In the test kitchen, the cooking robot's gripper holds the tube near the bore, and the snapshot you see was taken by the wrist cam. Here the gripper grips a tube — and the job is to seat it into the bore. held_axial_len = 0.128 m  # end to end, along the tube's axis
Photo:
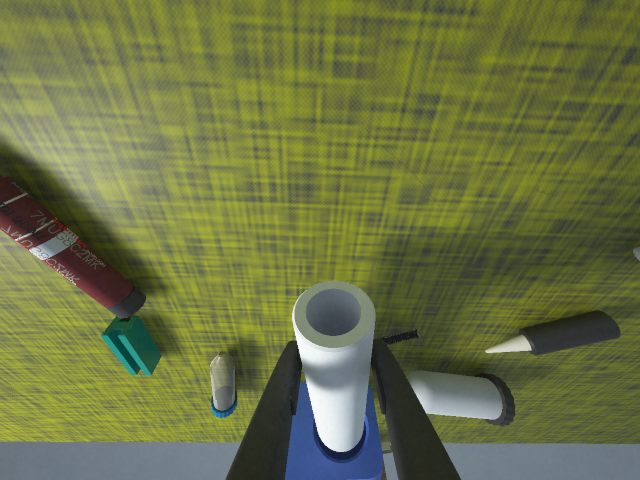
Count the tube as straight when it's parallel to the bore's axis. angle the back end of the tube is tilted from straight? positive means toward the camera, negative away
+2°

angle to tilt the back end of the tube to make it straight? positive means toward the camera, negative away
-2°

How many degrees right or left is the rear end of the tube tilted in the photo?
2° right.

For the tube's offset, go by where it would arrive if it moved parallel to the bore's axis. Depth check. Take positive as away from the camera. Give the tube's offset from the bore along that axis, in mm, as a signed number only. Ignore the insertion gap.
+1.0
